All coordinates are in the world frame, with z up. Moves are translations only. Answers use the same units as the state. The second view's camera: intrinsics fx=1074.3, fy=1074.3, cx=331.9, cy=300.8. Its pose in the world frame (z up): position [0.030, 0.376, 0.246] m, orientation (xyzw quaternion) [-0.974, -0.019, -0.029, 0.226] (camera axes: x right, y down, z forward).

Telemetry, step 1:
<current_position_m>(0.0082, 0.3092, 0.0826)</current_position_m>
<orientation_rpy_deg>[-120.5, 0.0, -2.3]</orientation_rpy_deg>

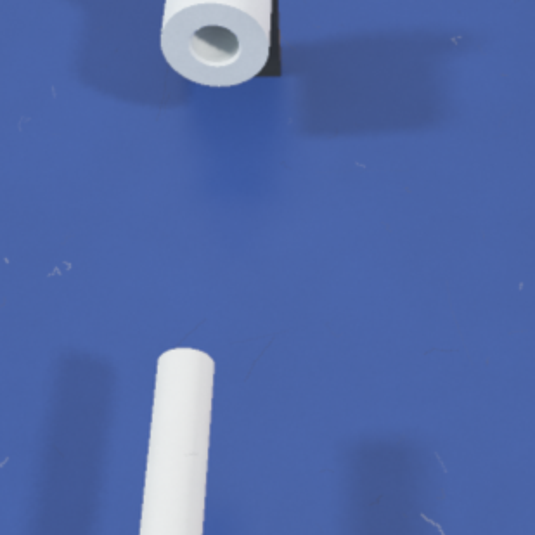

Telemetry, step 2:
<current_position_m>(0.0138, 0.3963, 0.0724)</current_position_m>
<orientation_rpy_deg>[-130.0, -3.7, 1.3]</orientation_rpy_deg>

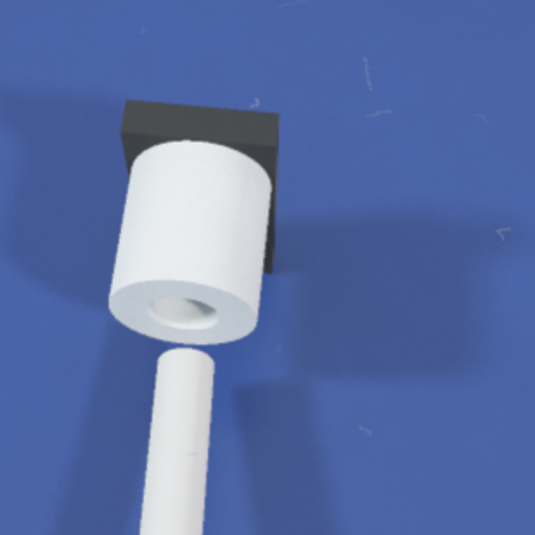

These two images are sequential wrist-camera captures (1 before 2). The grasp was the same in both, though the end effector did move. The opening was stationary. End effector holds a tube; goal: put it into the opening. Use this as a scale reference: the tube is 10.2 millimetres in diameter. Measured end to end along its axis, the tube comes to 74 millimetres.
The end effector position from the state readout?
(0.0138, 0.3963, 0.0724)

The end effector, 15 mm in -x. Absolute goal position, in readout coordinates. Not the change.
(-0.0012, 0.3963, 0.0724)

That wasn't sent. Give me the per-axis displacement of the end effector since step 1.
(0.0056, 0.0871, -0.0102)
